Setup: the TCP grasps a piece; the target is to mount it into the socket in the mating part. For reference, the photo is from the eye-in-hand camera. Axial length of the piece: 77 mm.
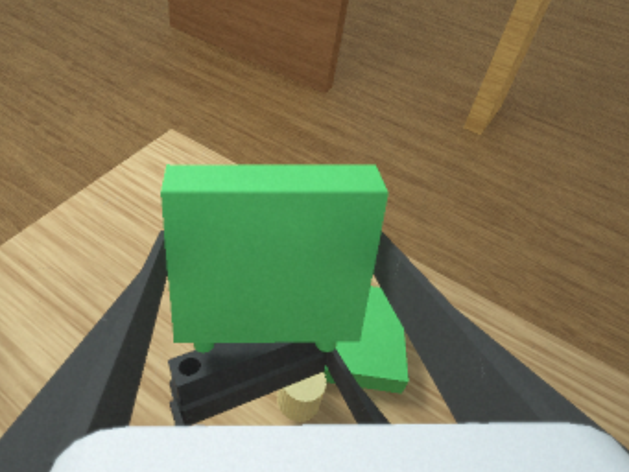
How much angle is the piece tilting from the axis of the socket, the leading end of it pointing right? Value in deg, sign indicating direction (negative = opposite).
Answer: -5
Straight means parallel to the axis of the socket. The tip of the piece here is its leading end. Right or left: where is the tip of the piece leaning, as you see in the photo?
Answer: left
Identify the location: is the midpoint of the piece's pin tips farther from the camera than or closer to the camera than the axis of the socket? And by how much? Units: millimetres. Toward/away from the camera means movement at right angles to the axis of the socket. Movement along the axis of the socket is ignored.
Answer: Closer, 4.2 mm
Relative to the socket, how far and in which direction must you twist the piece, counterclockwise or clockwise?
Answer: Twist it 21° counterclockwise.
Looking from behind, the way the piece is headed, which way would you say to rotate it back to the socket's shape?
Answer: Counterclockwise.
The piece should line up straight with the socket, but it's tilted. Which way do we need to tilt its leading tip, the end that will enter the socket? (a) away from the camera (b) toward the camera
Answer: b
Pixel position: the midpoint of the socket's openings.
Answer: [246, 345]
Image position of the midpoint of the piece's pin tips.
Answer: [265, 345]
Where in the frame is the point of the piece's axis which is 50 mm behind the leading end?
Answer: [270, 244]
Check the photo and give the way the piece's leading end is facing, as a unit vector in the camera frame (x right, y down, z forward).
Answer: [-0.01, 0.84, 0.55]
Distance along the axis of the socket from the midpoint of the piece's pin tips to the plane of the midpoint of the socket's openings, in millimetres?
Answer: 3.6 mm
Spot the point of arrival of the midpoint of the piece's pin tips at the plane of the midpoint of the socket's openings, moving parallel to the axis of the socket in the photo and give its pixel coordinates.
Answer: [265, 351]
